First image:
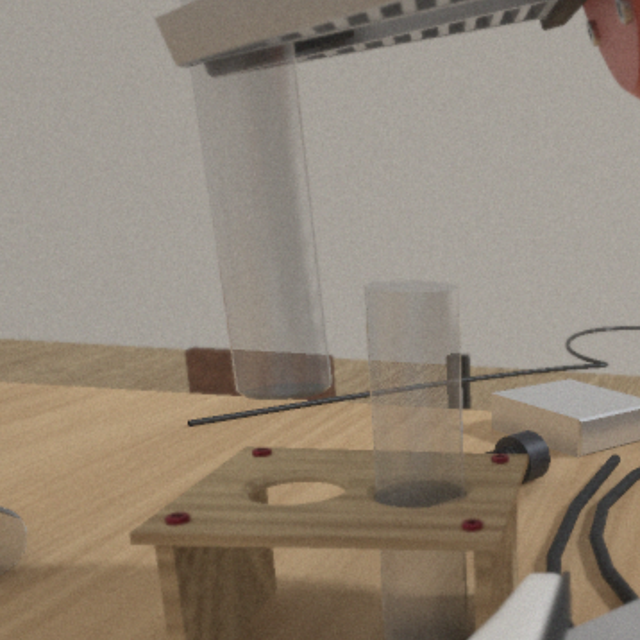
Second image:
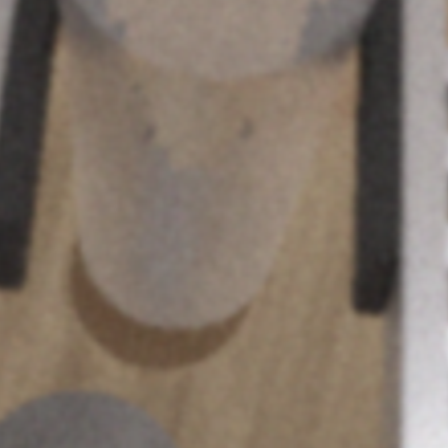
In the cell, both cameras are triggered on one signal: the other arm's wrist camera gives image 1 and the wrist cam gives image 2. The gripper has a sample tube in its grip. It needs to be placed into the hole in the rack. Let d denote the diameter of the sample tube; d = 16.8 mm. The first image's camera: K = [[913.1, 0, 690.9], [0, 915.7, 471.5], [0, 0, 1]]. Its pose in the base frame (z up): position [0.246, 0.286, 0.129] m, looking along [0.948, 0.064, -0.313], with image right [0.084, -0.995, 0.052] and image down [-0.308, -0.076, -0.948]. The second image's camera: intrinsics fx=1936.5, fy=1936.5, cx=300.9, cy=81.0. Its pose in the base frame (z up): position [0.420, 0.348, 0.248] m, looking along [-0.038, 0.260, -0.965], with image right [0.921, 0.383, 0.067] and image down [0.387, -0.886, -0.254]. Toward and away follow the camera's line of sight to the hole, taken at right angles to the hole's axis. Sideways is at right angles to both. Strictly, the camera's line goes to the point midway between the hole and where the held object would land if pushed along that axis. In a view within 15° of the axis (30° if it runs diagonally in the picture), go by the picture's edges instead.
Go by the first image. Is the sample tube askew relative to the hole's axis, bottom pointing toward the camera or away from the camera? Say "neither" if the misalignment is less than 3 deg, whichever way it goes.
neither
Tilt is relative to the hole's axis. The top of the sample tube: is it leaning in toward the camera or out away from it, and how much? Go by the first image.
Out away from the camera, 2 degrees
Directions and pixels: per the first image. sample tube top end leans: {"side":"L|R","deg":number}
{"side":"L","deg":2}
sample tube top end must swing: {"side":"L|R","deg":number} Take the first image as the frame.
{"side":"R","deg":2}
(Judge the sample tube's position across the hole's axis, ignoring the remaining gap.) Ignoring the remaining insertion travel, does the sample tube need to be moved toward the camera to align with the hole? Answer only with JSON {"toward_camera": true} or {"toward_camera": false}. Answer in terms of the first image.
{"toward_camera": true}
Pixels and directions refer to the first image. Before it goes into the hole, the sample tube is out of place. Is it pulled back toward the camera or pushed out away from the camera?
Pushed out
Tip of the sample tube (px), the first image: [285, 391]
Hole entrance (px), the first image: [297, 486]
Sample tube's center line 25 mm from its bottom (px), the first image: [268, 257]
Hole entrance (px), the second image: [161, 275]
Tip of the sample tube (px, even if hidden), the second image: [179, 233]
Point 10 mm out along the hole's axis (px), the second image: [161, 258]
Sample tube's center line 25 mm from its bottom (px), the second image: [189, 158]
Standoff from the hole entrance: 18.9 mm
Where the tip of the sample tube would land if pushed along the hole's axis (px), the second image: [178, 268]
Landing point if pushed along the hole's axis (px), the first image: [293, 484]
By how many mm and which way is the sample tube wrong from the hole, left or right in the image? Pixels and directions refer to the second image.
1.5 mm right
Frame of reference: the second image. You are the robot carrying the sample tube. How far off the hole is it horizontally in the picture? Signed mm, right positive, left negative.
+1.5 mm
